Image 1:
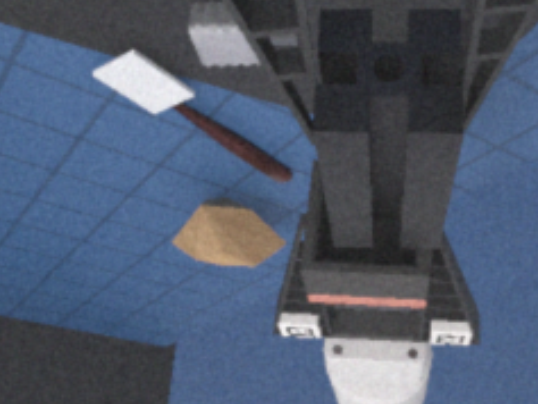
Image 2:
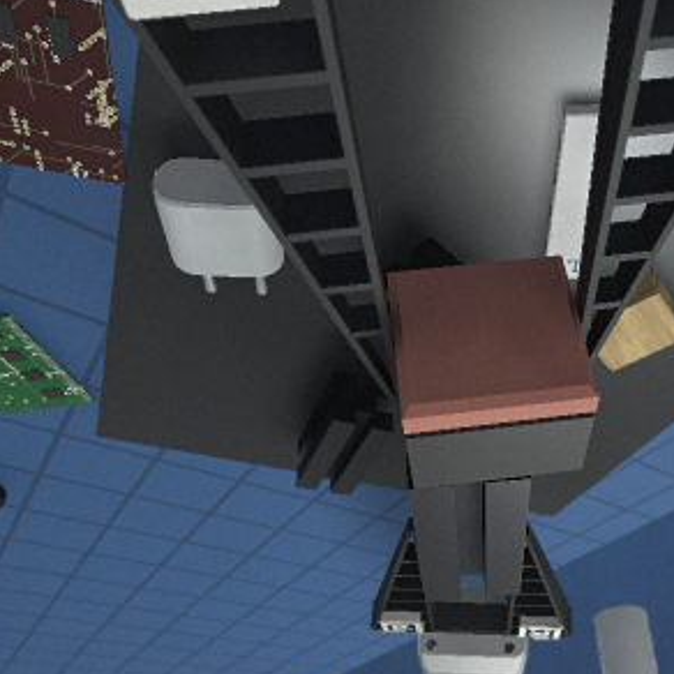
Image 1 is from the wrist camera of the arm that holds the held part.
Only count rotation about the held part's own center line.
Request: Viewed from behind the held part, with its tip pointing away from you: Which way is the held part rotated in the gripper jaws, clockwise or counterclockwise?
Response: Clockwise
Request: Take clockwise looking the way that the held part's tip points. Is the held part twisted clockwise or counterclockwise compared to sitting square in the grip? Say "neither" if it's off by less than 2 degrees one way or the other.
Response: Clockwise
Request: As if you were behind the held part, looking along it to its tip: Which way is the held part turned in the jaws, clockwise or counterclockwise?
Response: Clockwise
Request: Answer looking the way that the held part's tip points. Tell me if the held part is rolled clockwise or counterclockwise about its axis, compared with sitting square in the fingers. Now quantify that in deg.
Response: Clockwise, 7.9 degrees
